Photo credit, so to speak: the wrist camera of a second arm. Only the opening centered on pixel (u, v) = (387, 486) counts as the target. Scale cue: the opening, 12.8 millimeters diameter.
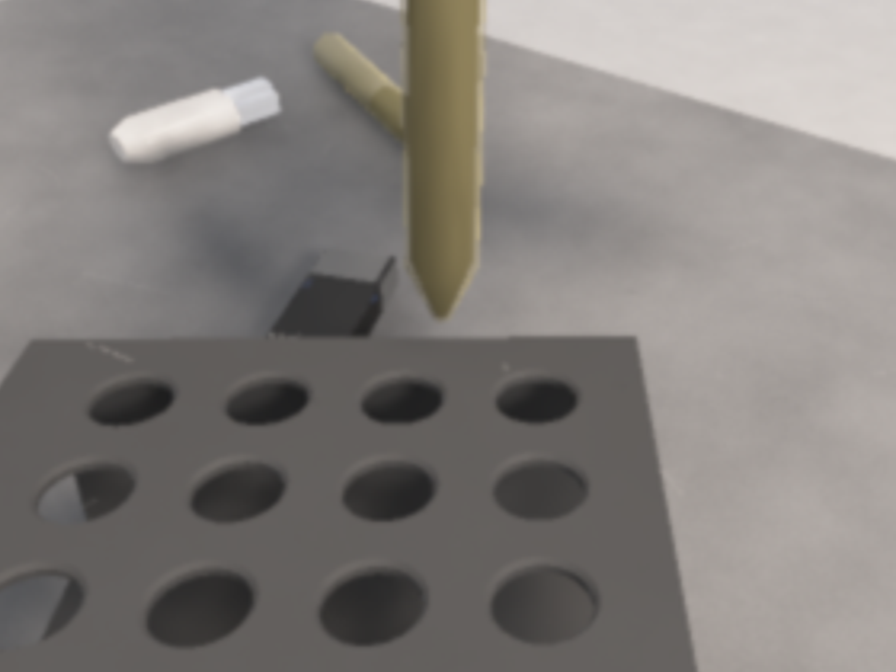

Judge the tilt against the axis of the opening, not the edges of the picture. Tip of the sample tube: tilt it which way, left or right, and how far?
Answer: 2.3° to the right

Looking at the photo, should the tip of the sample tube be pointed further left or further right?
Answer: It should be pointed further right.

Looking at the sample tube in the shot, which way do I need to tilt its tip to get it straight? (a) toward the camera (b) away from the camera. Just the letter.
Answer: a

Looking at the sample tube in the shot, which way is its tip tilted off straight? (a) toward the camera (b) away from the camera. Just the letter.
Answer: b

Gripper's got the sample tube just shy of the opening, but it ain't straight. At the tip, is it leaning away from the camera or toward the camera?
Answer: Away

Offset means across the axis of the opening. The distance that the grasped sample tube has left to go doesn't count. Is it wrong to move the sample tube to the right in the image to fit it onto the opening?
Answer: Yes

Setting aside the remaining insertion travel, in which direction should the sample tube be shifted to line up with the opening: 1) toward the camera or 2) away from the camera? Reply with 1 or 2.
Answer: 1
